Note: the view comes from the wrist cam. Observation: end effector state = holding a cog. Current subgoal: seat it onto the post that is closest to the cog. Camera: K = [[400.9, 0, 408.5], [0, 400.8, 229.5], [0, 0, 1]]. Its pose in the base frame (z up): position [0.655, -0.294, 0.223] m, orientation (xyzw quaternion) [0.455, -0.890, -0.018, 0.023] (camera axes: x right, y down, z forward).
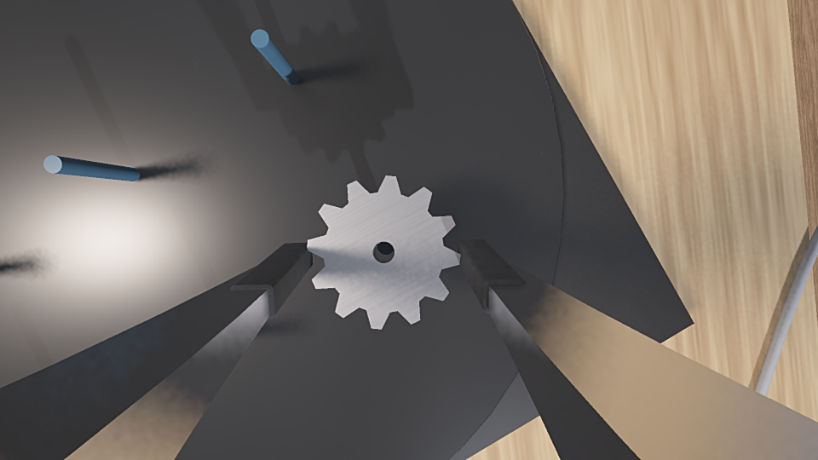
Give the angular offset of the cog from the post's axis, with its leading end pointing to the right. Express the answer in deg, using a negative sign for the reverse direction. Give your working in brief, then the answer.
Leading end at (385, 250)
10 mm back along its center line: (383, 252)
If it were straight, that would be at (384, 254)
The difference has a component of 0.8 px to the left
At about 3.59 px/mm, that's 0.8 / 3.59 = 0.2 mm
Its tail end leans asin(0.2 / 10) = 1° that way, so its leading end points to the right
So: +1
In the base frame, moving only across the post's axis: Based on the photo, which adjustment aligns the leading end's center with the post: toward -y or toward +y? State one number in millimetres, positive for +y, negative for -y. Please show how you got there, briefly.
Move to the right ≈ 0.1 mm, along [-0.58, -0.81, 0.00]
Move toward the bottom of the picture ≈ -1.3 mm, along [-0.81, 0.58, 0.00]
y: 0.1 × -0.81 + -1.3 × 0.58 = -0.8 mm
So: -0.8
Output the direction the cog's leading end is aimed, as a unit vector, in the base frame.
[-0.07, 0.02, -1.00]
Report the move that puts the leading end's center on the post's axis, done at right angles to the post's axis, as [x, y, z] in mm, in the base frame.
[1.0, -0.8, 0.0]
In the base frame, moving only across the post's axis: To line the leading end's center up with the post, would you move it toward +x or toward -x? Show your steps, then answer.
Move to the right ≈ 0.1 mm, along [-0.58, -0.81, 0.00]
Move toward the bottom of the picture ≈ -1.3 mm, along [-0.81, 0.58, 0.00]
x: 0.1 × -0.58 + -1.3 × -0.81 = 1.0 mm
So: +x
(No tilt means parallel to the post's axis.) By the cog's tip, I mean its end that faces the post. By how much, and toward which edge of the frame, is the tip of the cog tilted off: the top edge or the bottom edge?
4° toward the bottom edge
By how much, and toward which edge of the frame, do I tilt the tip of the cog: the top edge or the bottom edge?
4° toward the top edge
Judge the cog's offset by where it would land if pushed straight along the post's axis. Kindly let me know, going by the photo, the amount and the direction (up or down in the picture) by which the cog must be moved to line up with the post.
Up, 1.3 mm
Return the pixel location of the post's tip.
(386, 246)
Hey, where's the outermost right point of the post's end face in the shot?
(394, 246)
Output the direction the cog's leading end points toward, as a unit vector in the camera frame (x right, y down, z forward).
[0.00, 0.01, 1.00]
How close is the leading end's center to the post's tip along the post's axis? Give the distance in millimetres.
Can't tell exactly when looking along the axis: about 0 to 8 mm. A look from the side would help.
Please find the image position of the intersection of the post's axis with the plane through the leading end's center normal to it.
(385, 246)
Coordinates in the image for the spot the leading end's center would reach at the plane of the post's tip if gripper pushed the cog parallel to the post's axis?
(385, 250)
